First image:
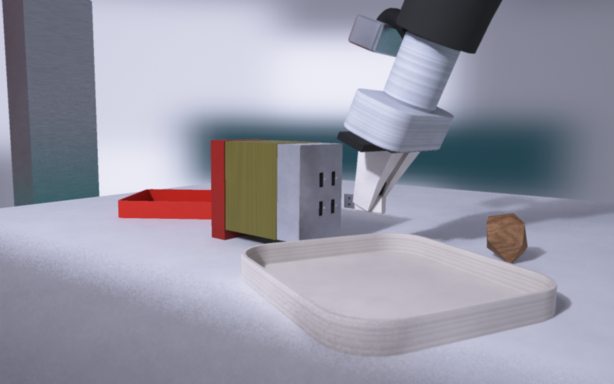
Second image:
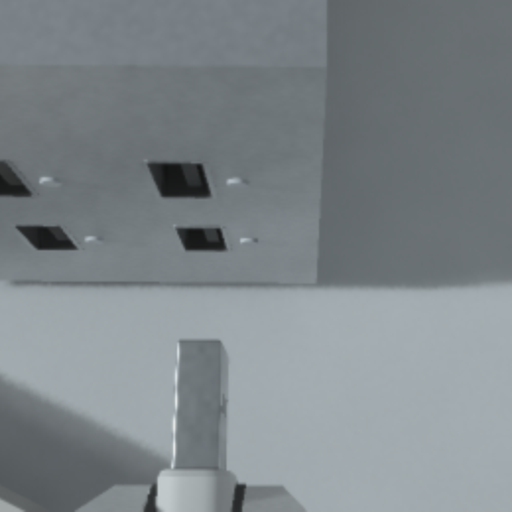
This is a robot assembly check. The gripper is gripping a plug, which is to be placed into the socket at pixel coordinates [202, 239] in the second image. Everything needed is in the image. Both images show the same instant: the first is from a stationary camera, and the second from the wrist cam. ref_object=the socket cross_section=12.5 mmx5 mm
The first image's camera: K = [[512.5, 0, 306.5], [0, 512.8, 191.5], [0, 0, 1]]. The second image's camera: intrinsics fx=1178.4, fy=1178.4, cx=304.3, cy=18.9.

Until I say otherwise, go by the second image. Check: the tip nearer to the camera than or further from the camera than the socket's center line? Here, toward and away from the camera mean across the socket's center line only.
Nearer
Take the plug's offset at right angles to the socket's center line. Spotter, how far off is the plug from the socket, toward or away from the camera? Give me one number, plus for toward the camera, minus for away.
+7 mm
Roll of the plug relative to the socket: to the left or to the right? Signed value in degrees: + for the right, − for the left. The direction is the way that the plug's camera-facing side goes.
0
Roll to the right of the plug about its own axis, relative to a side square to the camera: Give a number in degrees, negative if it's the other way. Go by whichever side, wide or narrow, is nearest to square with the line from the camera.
-5
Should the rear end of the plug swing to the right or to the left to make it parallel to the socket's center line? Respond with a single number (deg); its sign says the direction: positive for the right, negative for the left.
0
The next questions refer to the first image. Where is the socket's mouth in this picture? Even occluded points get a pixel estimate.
(332, 206)
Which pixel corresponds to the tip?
(345, 200)
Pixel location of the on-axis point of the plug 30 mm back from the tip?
(375, 203)
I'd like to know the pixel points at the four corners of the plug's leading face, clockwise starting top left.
(344, 193), (346, 193), (346, 206), (343, 207)
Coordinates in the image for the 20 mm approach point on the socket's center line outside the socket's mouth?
(351, 208)
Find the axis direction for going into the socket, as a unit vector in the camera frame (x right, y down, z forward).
[-0.77, -0.09, 0.63]
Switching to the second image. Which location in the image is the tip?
(204, 347)
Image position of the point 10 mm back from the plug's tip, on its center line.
(200, 451)
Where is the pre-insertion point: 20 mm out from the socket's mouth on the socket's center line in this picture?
(194, 427)
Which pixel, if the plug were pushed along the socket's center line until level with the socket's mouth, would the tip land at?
(208, 226)
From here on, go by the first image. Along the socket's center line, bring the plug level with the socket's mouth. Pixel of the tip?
(333, 198)
